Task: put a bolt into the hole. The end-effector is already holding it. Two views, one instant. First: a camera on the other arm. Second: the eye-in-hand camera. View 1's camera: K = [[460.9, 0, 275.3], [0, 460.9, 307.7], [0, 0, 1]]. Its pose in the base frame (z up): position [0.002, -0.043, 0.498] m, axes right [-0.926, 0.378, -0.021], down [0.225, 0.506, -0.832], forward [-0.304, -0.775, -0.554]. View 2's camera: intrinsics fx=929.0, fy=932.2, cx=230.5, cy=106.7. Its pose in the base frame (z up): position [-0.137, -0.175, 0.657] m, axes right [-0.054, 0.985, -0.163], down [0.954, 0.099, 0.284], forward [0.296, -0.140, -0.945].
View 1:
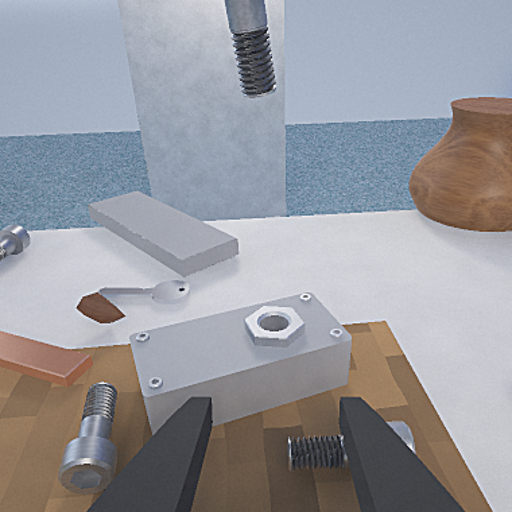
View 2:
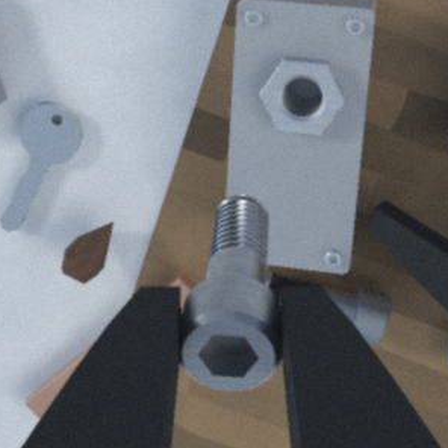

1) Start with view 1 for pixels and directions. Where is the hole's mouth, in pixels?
(274, 321)
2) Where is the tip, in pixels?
(259, 91)
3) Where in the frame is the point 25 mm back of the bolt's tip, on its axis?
(244, 3)
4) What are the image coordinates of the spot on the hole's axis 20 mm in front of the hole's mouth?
(273, 280)
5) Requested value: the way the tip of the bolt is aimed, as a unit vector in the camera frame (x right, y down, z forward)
[0.15, 0.72, 0.68]
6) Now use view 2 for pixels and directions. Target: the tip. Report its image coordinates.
(242, 216)
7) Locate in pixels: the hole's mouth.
(301, 98)
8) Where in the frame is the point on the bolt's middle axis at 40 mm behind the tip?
(229, 343)
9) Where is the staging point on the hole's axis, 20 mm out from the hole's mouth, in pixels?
(295, 117)
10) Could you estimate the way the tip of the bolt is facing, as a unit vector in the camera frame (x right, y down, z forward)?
[0.07, -0.46, 0.89]
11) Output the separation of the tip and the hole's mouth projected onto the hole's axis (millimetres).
89.7 mm
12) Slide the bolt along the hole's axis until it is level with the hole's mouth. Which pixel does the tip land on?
(286, 100)
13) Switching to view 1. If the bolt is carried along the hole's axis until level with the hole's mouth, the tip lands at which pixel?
(267, 316)
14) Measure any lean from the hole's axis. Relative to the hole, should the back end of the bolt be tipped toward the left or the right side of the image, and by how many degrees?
Toward the right side, 7 degrees
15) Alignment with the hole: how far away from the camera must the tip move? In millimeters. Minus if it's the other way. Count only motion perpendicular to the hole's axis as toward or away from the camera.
-3.9
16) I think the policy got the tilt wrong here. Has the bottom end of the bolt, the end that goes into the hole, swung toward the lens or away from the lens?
away
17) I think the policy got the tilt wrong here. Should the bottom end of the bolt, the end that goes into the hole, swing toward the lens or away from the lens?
toward
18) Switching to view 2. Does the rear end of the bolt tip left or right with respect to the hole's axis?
right
